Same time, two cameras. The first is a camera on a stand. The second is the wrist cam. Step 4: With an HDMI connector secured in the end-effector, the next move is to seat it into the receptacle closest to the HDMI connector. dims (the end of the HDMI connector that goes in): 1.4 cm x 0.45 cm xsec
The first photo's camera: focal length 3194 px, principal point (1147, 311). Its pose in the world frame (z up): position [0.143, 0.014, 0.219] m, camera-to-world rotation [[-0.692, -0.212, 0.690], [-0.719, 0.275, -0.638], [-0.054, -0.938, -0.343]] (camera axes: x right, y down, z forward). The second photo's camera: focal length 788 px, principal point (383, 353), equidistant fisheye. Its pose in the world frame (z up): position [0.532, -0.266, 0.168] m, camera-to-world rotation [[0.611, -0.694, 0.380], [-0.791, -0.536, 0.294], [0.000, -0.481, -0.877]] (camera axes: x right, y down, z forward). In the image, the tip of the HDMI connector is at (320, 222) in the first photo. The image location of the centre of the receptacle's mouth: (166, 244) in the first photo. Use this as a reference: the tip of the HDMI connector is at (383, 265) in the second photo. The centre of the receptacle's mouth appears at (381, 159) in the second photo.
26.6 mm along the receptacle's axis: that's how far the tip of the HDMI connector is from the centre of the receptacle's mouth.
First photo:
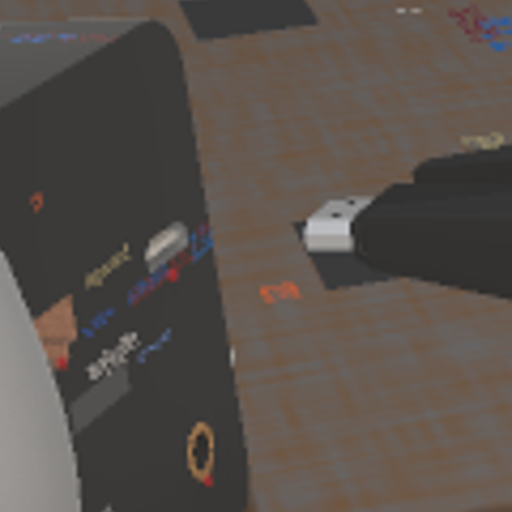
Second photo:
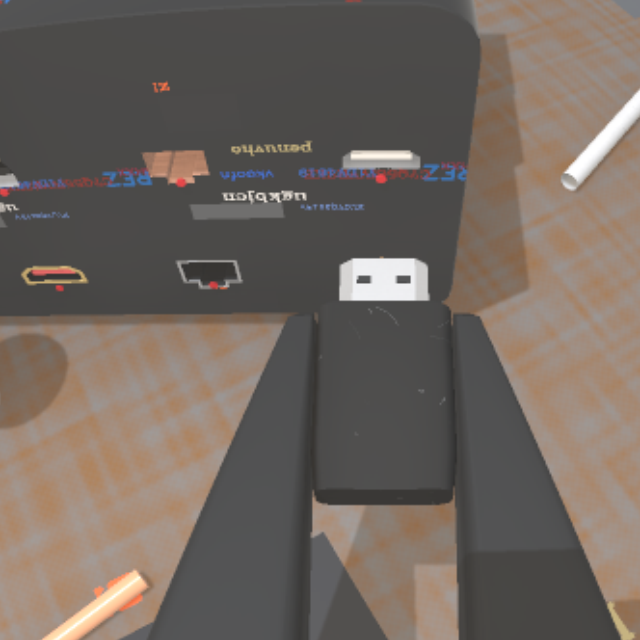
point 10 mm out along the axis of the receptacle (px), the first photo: (224, 244)
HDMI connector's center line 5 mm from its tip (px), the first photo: (350, 222)
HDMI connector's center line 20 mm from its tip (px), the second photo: (383, 375)
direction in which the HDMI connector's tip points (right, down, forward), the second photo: [0.00, -0.88, 0.48]
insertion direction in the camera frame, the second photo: [0.00, -0.88, 0.48]
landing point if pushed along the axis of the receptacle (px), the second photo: (383, 146)
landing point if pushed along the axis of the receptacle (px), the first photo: (164, 223)

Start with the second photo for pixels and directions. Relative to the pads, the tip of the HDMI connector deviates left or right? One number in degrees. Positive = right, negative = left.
0

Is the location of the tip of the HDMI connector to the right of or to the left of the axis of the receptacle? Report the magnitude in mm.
0.5 mm right

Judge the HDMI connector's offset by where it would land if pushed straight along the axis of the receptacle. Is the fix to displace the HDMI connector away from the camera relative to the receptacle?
Yes

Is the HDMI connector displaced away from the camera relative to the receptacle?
No

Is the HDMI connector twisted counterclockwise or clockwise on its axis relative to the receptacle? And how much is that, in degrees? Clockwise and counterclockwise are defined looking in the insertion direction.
0°
